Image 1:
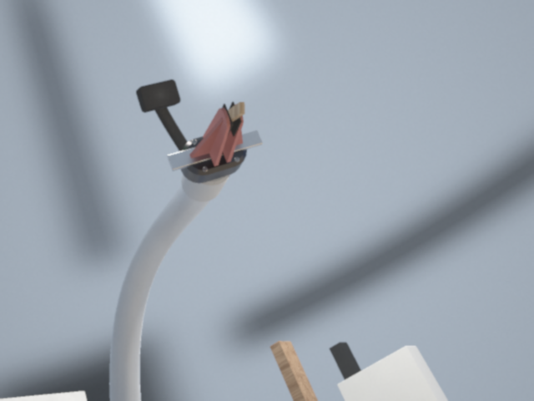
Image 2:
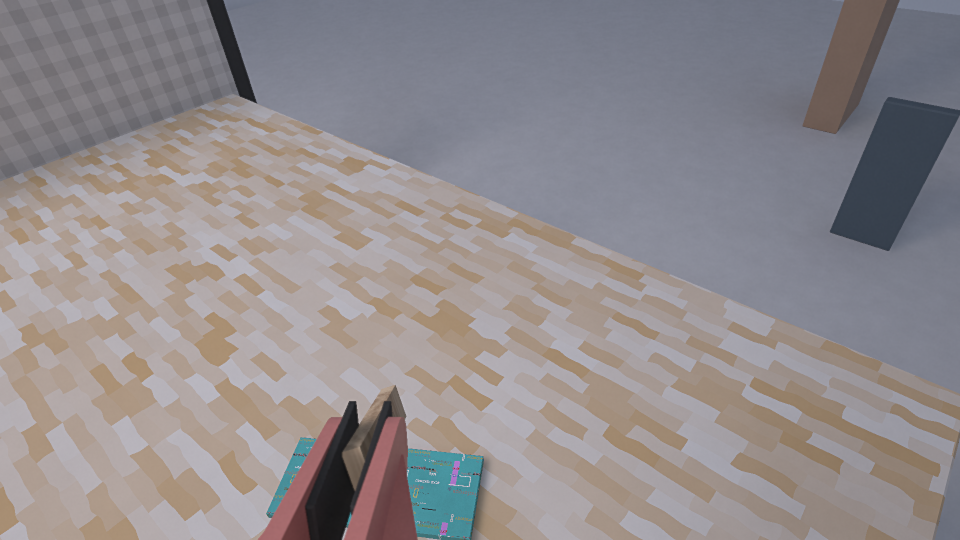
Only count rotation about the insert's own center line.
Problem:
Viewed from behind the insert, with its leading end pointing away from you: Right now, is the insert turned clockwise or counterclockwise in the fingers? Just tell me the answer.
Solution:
Counterclockwise
